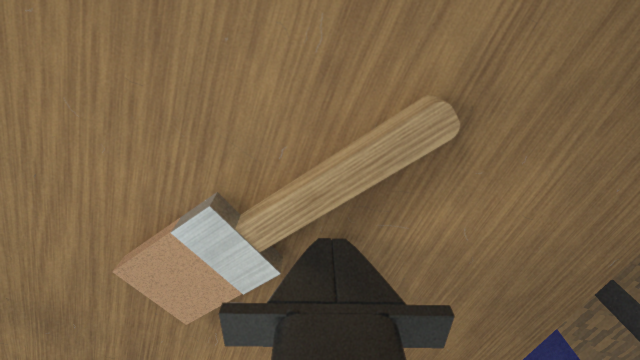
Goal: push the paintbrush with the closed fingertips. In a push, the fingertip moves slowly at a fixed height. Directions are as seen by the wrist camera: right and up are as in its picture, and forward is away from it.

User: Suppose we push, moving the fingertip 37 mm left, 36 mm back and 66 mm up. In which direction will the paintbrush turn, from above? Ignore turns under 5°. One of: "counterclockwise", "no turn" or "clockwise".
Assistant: counterclockwise

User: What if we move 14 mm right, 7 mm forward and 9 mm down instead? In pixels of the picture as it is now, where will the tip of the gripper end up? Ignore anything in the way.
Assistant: (355, 261)

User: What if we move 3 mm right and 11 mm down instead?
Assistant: (336, 269)
